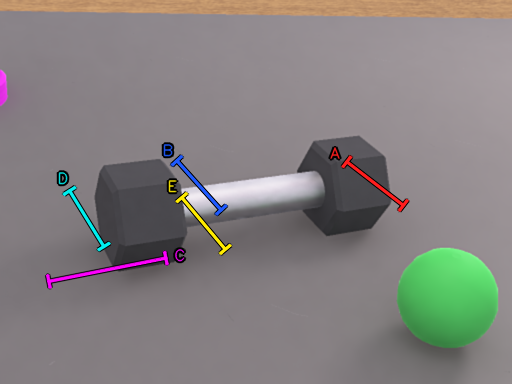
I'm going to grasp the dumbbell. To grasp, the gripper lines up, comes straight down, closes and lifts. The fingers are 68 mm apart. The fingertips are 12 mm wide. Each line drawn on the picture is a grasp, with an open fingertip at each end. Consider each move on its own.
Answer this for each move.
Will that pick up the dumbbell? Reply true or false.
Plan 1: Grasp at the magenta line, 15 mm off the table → false
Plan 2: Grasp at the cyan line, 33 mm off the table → false
